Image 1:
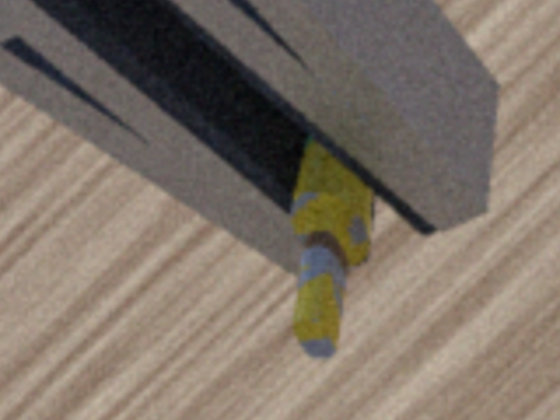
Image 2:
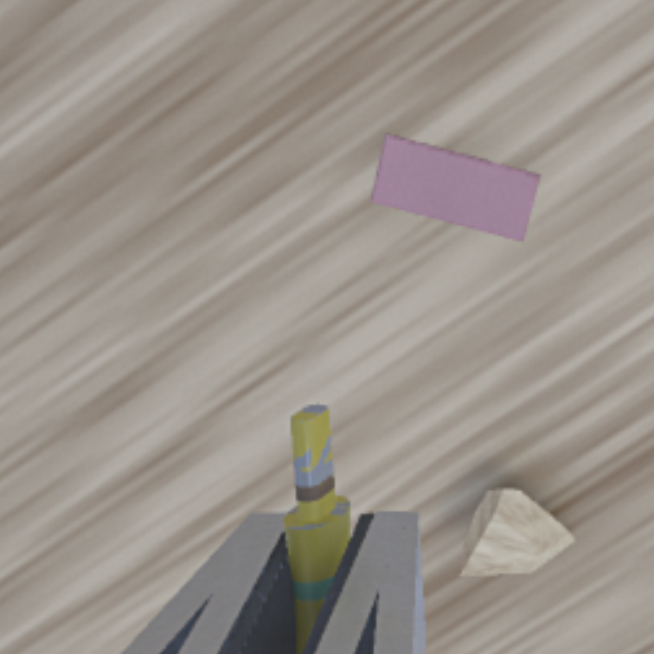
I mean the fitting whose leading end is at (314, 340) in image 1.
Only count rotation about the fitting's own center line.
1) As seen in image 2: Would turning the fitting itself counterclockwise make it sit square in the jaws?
Yes
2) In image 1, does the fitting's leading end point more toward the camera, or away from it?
Toward
